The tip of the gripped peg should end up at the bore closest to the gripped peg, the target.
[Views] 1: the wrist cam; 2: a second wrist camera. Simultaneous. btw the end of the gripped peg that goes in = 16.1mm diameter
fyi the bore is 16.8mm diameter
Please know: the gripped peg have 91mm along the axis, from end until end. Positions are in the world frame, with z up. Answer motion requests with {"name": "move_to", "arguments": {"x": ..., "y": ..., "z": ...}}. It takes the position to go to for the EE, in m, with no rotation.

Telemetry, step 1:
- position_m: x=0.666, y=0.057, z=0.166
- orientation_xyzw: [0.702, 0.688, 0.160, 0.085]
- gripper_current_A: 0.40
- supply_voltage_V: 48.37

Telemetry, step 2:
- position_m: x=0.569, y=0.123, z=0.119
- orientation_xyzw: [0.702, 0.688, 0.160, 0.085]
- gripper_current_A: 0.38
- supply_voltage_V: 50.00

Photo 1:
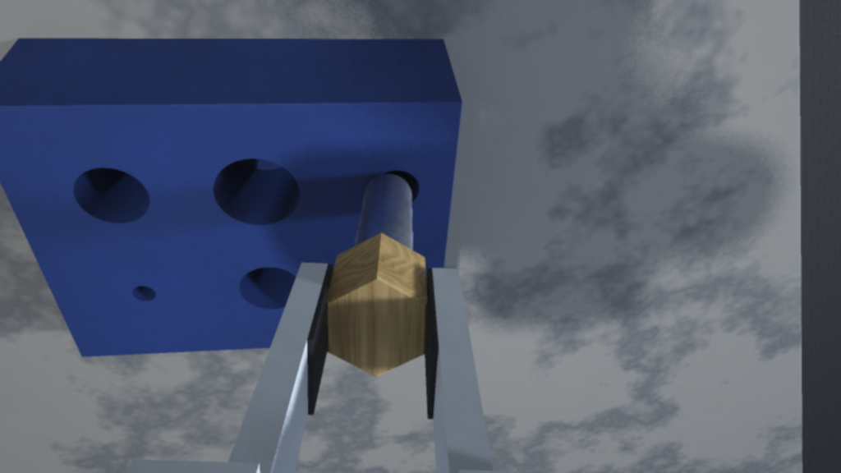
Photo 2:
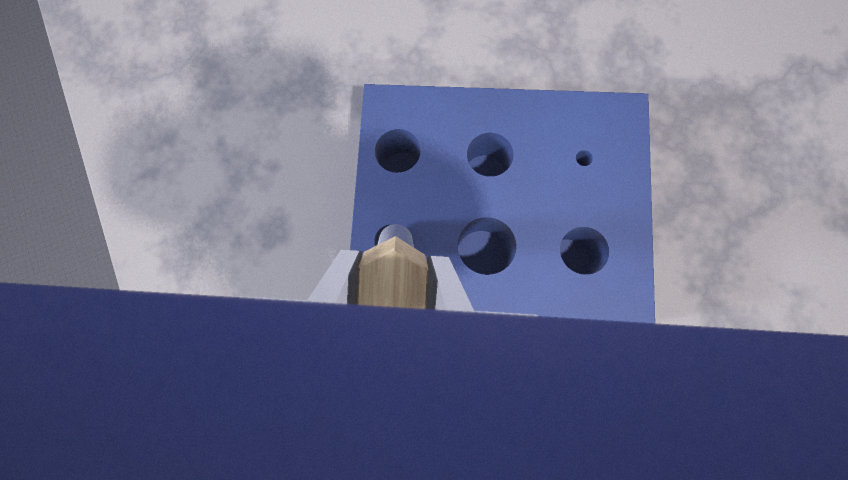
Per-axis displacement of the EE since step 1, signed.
x=-0.097, y=0.066, z=-0.047
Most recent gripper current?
0.38 A
